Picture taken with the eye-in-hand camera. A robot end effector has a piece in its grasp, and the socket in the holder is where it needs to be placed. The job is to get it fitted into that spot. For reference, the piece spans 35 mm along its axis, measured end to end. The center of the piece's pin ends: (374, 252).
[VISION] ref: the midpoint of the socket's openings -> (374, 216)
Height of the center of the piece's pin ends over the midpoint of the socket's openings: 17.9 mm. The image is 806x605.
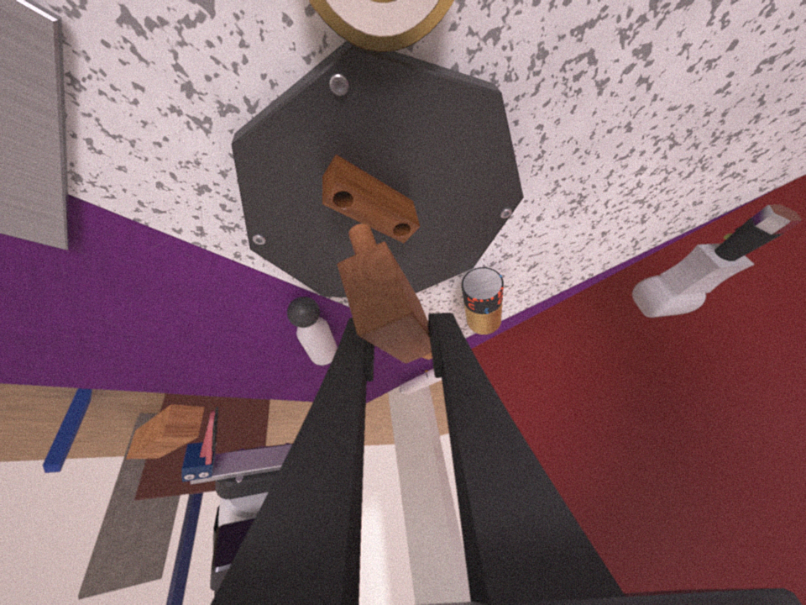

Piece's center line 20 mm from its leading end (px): (392, 300)
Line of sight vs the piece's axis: 55 degrees
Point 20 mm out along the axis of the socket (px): (380, 254)
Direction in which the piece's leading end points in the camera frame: [-0.33, -0.85, 0.41]
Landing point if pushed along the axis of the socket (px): (369, 218)
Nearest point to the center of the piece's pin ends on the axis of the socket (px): (380, 250)

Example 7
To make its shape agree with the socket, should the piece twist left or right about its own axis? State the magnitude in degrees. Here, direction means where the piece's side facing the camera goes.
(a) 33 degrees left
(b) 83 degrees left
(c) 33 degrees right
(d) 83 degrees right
a

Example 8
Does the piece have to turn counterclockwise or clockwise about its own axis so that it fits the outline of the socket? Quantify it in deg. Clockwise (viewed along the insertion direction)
33 degrees counterclockwise

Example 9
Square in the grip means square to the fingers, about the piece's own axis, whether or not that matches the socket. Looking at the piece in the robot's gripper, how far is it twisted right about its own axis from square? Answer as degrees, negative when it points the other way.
-15

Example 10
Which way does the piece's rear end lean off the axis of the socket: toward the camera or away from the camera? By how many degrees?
8 degrees away

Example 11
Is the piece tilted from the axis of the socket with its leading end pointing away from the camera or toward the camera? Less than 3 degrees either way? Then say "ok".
Toward

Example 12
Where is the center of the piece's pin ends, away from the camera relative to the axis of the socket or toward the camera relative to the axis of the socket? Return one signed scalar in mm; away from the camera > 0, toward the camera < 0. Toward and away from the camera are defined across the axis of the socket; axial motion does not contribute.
0.6

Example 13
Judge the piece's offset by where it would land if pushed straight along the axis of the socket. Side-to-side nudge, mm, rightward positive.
2.1 mm

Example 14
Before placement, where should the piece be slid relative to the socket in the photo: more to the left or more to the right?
It should be slid more to the right.
